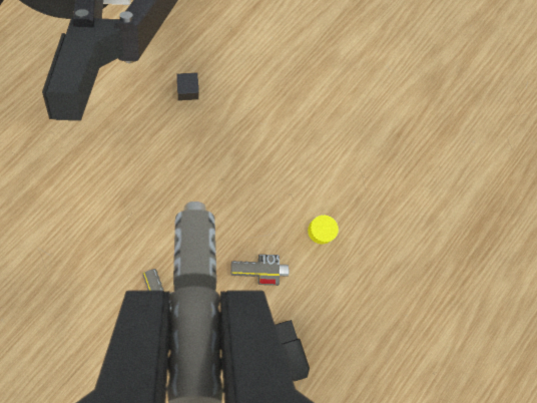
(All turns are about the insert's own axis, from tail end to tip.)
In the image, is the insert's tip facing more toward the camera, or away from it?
away

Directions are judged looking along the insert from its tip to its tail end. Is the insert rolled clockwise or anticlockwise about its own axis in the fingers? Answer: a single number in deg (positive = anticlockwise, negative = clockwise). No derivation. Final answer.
0

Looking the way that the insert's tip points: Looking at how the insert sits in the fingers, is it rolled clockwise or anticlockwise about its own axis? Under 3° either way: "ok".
ok
